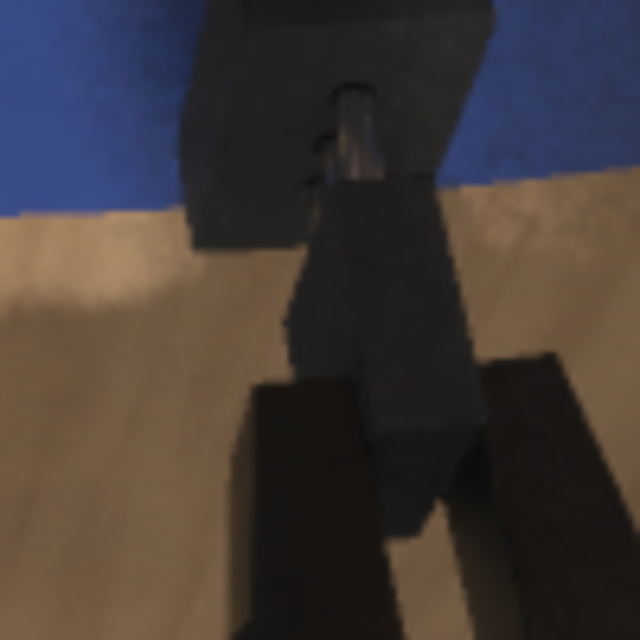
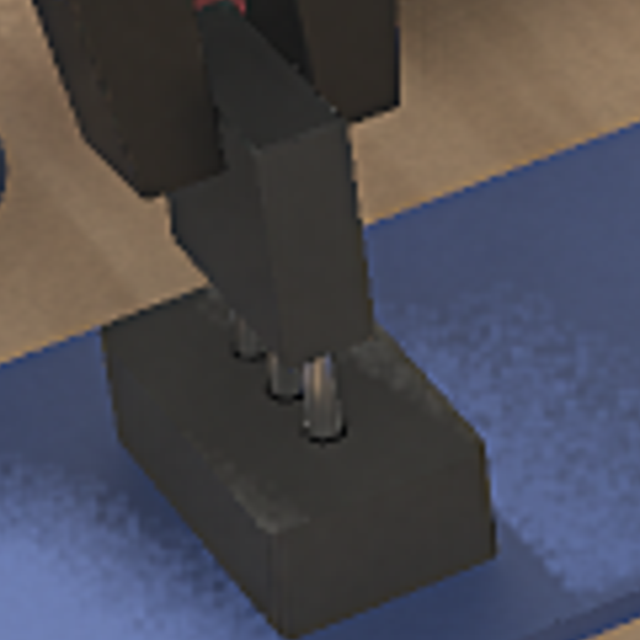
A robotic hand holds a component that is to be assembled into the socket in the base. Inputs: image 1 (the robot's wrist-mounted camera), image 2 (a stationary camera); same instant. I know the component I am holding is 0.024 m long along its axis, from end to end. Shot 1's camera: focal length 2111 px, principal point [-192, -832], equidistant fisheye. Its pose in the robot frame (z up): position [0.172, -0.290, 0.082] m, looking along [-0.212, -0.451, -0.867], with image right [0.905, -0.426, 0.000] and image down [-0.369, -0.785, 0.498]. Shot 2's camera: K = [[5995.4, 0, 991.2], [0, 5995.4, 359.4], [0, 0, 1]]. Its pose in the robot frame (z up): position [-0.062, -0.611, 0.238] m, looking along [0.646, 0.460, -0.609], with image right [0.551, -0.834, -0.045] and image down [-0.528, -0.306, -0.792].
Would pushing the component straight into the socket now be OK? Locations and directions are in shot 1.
Yes. It's lined up and straight, so slide it straight in.

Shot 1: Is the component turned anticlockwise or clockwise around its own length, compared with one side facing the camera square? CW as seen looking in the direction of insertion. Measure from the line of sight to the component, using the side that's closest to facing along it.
clockwise
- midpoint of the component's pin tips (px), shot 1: [334, 146]
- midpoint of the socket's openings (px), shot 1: [336, 143]
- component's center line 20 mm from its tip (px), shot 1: [389, 429]
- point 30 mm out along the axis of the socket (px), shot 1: [420, 582]
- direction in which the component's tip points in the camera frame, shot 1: [0.00, -0.50, 0.87]
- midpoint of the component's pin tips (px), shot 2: [288, 387]
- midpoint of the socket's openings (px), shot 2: [289, 387]
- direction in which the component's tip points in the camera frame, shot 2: [0.05, 0.79, 0.61]
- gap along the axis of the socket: 0 mm
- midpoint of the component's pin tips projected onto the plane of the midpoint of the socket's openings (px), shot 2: [288, 389]
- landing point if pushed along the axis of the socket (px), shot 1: [333, 144]
